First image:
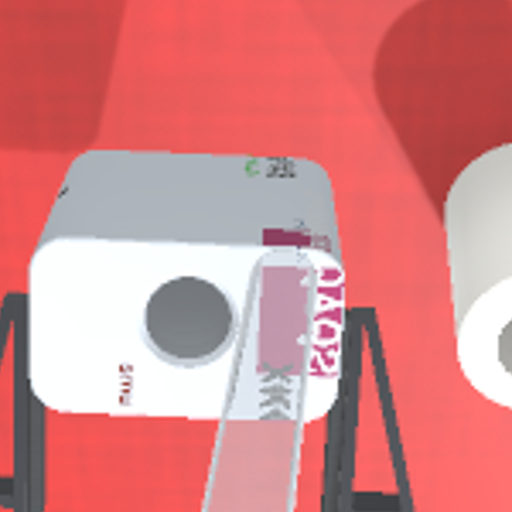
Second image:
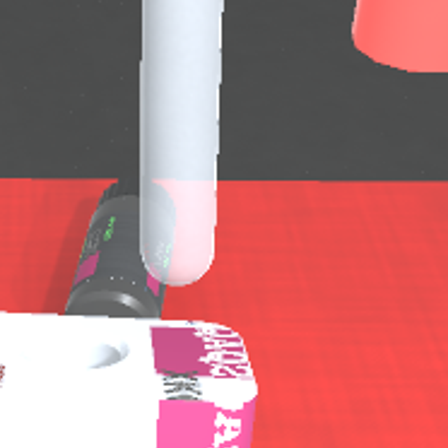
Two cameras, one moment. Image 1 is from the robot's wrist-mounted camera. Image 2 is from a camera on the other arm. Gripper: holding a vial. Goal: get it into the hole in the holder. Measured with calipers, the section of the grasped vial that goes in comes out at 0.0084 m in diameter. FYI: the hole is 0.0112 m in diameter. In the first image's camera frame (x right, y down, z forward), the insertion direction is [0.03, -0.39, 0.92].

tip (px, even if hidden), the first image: [285, 270]
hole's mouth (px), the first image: [187, 320]
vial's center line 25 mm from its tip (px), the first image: [272, 355]
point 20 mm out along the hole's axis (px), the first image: [181, 376]
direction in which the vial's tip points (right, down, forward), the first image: [0.10, -0.46, 0.88]
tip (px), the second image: [176, 281]
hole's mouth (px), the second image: [71, 346]
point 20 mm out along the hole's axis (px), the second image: [80, 171]
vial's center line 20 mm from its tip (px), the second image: [179, 113]
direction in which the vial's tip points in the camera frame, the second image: [0.03, 0.88, 0.47]
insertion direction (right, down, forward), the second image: [-0.04, 0.91, 0.40]
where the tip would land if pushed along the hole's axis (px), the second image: [173, 323]
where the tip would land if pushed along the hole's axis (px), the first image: [284, 258]
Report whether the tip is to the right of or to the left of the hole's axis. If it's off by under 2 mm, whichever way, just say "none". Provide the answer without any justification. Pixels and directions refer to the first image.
right
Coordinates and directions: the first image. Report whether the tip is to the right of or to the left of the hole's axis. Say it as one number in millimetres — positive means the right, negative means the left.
12
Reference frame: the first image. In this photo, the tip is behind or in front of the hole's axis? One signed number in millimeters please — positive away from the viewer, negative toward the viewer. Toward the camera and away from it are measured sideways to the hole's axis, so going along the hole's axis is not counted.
-9
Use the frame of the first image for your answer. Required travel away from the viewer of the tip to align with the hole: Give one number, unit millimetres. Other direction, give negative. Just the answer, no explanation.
9
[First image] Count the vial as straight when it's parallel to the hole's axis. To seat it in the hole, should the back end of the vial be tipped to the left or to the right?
right
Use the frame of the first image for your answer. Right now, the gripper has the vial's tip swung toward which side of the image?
Right
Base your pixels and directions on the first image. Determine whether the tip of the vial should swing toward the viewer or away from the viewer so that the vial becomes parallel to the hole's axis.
away
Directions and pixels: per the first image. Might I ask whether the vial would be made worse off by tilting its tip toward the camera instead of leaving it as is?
Yes
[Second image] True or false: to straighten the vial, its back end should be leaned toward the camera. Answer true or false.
false
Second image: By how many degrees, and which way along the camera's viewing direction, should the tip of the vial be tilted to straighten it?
5° toward the camera
